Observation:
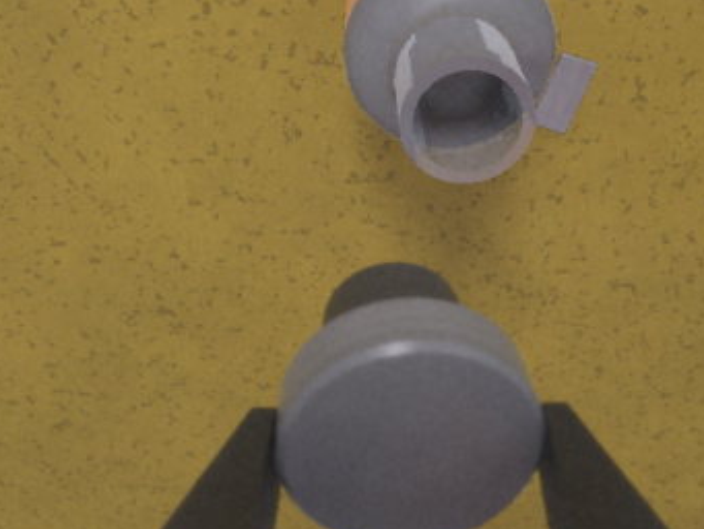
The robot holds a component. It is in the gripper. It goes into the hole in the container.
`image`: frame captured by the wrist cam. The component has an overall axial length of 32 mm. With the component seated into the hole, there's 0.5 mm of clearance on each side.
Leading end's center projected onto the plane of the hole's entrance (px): (385, 140)
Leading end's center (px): (392, 321)
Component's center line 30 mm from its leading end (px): (412, 448)
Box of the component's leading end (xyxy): [323, 262, 460, 376]
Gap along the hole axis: 70.5 mm
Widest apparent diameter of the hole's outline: 111 px
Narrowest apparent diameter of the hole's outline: 100 px
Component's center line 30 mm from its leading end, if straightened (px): (397, 460)
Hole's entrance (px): (467, 122)
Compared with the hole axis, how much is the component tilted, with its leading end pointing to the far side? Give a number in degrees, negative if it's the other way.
4
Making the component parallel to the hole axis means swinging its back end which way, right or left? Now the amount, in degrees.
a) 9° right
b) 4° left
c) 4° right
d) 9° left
b
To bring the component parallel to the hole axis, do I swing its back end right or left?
Left
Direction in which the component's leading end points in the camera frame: [-0.10, -0.46, 0.88]
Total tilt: 6°
